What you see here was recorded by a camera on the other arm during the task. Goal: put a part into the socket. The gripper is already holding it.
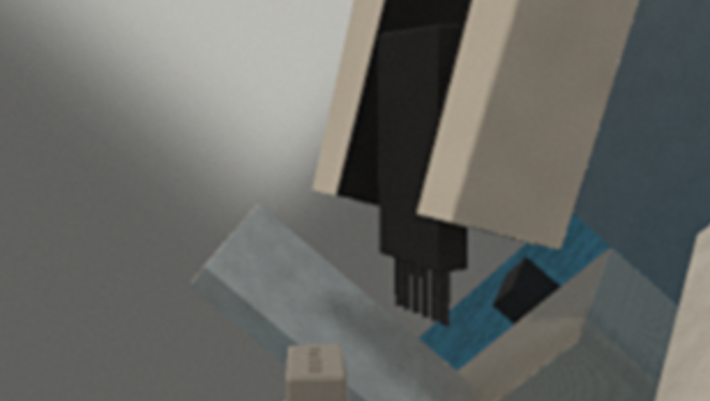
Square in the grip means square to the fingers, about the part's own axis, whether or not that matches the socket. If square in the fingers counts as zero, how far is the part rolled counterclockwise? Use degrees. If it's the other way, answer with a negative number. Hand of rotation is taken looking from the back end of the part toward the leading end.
-7
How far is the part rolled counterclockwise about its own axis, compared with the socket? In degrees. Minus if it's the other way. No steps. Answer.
19
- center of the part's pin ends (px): (421, 315)
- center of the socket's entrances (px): (315, 359)
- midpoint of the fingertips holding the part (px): (426, 217)
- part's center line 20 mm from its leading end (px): (420, 139)
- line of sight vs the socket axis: 79 degrees
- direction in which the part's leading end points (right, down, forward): [0.02, 0.98, 0.22]
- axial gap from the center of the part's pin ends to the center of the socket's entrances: 5 mm
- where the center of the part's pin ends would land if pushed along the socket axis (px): (421, 357)
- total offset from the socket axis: 12 mm
